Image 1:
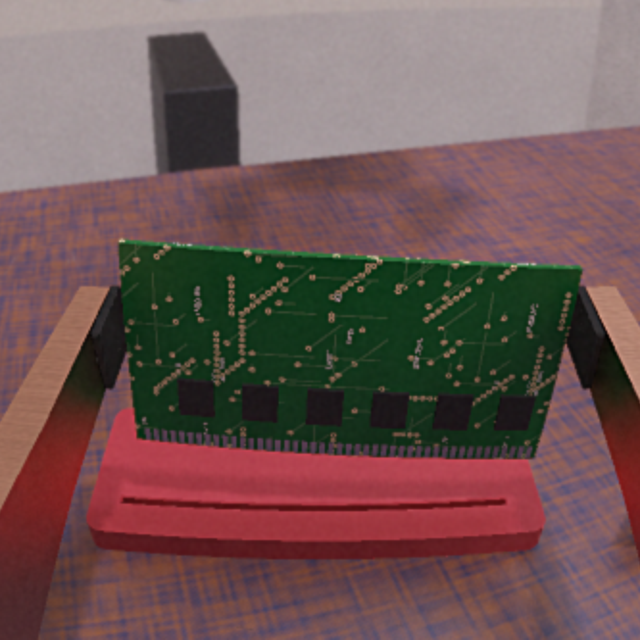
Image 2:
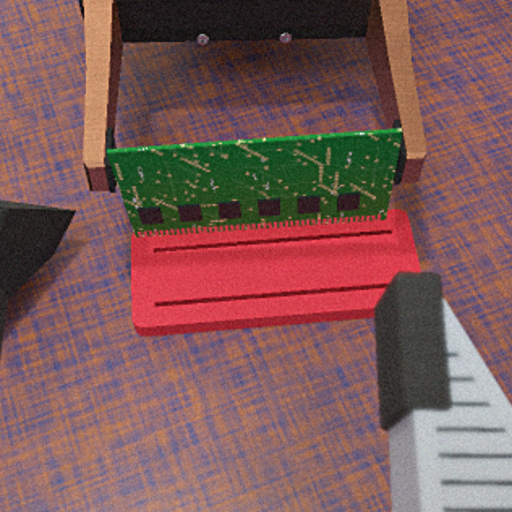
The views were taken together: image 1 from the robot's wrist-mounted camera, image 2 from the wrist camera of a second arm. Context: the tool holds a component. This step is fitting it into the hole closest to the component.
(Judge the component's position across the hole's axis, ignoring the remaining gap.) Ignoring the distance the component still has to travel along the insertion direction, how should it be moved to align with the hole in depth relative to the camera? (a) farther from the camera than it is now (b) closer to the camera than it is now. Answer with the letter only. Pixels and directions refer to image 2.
a
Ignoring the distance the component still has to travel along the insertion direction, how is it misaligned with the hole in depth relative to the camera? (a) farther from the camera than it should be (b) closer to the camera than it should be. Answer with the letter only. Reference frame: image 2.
b
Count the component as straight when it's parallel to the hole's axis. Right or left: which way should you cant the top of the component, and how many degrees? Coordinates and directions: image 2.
Right, 2 degrees
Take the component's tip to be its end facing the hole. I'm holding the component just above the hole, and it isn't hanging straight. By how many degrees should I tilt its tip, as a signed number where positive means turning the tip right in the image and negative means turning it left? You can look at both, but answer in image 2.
-2°
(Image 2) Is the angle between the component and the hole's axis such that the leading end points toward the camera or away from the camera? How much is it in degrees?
away, 4°
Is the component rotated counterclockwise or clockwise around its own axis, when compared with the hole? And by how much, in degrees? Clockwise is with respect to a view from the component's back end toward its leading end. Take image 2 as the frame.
clockwise, 2°
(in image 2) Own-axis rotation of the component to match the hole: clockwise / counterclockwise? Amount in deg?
counterclockwise, 2°
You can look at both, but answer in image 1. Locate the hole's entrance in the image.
(313, 507)
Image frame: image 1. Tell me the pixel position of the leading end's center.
(337, 453)
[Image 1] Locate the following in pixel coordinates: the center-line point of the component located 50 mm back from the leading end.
(352, 263)
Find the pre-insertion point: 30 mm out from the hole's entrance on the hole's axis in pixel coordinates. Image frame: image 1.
(313, 417)
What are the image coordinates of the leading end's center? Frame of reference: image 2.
(260, 227)
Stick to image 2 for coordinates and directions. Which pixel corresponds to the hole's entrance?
(273, 240)
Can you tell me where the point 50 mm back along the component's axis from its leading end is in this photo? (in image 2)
(254, 143)
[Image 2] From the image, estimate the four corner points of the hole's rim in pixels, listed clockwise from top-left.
(159, 247), (386, 229), (387, 233), (159, 251)
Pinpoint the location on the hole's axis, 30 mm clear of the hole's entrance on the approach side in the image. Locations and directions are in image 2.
(274, 192)
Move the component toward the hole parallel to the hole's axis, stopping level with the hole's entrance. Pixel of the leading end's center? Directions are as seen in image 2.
(260, 249)
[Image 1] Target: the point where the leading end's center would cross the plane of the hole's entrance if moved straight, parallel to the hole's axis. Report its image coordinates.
(336, 495)
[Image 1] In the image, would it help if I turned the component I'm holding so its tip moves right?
Yes
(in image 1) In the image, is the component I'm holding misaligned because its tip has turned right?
No
